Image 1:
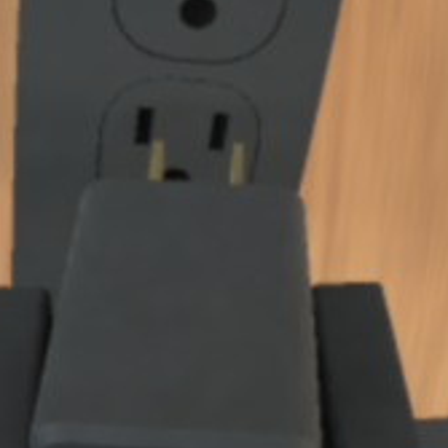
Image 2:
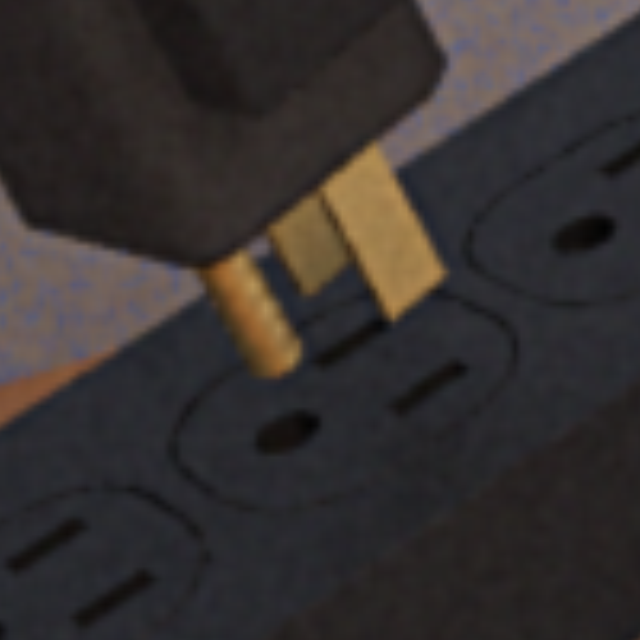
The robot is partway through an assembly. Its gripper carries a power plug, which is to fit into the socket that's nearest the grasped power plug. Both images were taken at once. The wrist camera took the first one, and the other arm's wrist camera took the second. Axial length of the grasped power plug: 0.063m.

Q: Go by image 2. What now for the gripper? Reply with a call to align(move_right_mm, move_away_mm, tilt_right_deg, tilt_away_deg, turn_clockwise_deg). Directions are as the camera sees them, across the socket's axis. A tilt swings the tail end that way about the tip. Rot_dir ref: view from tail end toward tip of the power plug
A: align(-1.4, 2.4, 5, -4, 6)
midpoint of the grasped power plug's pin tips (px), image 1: (197, 181)
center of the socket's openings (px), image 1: (178, 154)
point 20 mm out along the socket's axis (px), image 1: (183, 226)
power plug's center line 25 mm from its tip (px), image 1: (189, 288)
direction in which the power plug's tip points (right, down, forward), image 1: [0.08, -0.56, 0.82]
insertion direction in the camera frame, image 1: [-0.01, -0.52, 0.85]
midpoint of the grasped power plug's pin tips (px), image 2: (329, 323)
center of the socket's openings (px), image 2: (341, 396)
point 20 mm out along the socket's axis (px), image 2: (260, 206)
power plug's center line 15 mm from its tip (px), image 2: (250, 180)
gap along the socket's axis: 8.4 mm
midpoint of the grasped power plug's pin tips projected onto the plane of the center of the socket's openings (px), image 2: (362, 403)
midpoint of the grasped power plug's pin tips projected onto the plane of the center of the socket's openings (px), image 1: (194, 153)
